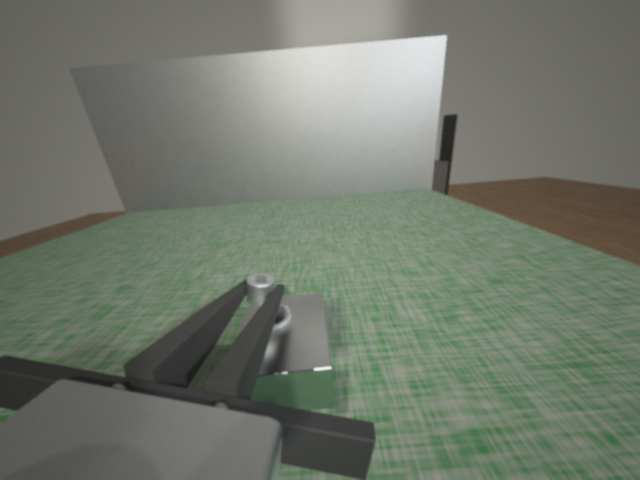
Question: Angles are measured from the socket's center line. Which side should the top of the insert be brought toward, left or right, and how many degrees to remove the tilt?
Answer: Left, 11.2°
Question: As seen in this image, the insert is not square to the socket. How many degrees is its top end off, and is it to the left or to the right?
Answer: 11.2 degrees, to the right
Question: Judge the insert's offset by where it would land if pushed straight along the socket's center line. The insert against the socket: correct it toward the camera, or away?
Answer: toward the camera
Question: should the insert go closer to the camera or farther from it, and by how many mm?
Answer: closer to the camera, 4 mm
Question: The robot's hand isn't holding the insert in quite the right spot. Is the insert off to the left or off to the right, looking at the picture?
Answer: It's off to the left.
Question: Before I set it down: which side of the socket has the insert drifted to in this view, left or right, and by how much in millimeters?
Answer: Left, 6 millimeters
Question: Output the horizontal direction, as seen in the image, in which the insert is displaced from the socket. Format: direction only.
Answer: left
